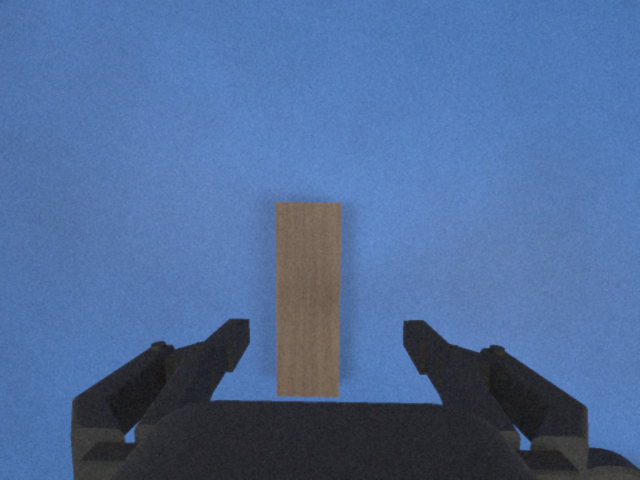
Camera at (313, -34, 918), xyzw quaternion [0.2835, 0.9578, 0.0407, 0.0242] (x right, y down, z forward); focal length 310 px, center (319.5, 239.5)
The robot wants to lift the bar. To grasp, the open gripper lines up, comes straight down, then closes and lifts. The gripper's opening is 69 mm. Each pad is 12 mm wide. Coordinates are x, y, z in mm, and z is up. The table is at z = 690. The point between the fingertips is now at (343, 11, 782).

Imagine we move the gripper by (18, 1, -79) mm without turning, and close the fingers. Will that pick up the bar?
Yes

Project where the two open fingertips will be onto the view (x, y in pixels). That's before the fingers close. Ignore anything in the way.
(257, 303) and (354, 303)

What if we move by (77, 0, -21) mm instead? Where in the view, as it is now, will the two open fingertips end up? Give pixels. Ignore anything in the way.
(141, 390) and (269, 392)

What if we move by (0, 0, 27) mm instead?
(231, 359) and (421, 361)

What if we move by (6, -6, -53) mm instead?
(257, 294) and (368, 295)

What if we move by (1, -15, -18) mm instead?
(241, 294) and (377, 296)

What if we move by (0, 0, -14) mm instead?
(256, 320) and (396, 321)

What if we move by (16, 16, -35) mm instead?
(258, 344) and (379, 345)

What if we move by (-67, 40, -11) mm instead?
(416, 317) and (561, 319)

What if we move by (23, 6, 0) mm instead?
(216, 367) and (366, 369)
